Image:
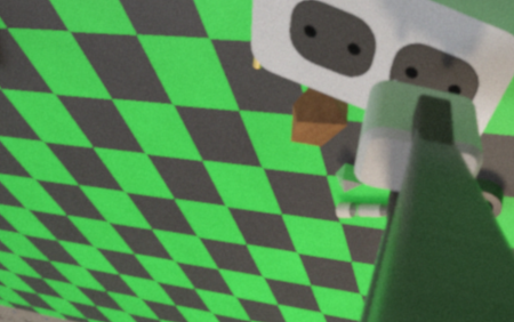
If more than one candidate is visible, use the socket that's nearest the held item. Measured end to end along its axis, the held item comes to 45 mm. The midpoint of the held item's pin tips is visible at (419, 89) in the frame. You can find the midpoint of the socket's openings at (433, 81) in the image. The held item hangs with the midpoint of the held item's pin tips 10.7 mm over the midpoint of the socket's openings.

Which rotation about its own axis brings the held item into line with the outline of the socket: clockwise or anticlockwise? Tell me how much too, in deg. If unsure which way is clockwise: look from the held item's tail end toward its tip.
Clockwise, 3°
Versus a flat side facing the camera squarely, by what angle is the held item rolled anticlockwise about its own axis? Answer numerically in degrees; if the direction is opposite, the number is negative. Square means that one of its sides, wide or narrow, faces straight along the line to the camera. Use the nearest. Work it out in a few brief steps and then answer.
Across its tip, its midline runs from (390, 82) to (448, 95)
Square to the camera, that would run from (389, 88) to (449, 89)
So it's rolled about 13° clockwise
So: -13
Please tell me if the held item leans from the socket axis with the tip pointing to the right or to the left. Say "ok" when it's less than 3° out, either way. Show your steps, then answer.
Tip at (419, 89)
10 mm back along its center line: (419, 104)
If it were straight, that would be at (413, 103)
The difference has a component of 5.9 px to the right
At about 2.71 px/mm, that's 5.9 / 2.71 = 2.2 mm
Its tail end leans asin(2.2 / 10) = 13° that way, so its tip points to the left
So: Left
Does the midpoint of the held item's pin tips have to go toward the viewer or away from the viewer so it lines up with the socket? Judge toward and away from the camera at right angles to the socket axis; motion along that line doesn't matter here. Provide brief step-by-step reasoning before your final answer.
Tip at (419, 89), socket at (433, 81)
Gap along the axis ≈ 10.7 mm
Pushed straight in, it lands at (425, 75)
Its miss has a component of 2.8 px toward the viewer
Scale that way ≈ 2.06 px/mm
Offset = 2.8 / 2.06 = 1.4 mm
So: Away
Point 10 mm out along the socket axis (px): (427, 94)
